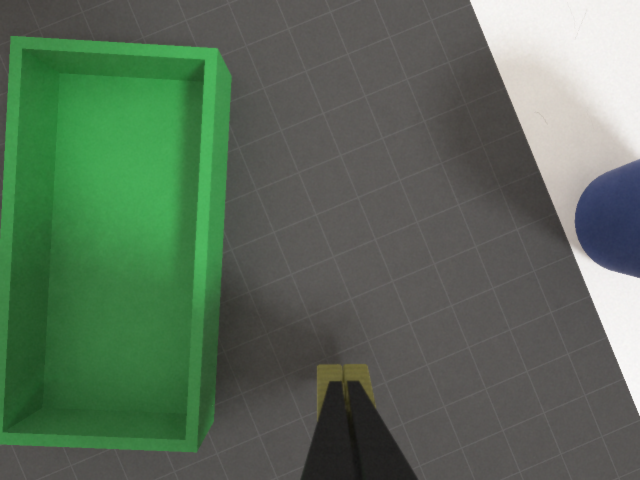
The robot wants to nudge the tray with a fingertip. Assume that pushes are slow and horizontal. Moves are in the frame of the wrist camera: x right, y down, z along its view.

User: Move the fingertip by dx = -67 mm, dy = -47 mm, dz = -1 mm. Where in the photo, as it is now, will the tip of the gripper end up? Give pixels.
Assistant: [154, 254]

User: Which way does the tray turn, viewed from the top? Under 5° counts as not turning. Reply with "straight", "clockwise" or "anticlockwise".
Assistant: straight
